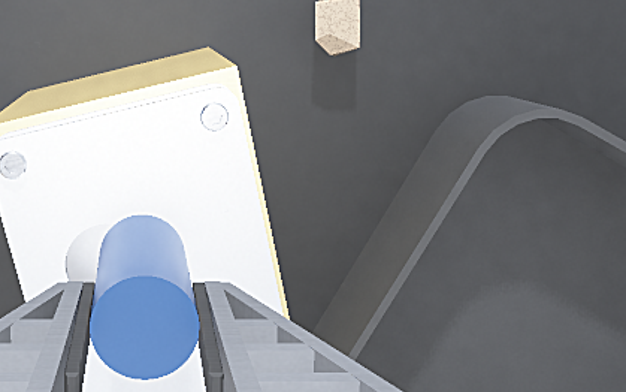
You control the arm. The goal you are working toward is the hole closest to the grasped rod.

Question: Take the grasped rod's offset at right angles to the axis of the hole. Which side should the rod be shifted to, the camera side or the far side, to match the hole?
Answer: The far side, 5.2 mm.
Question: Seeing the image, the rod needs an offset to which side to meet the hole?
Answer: The left
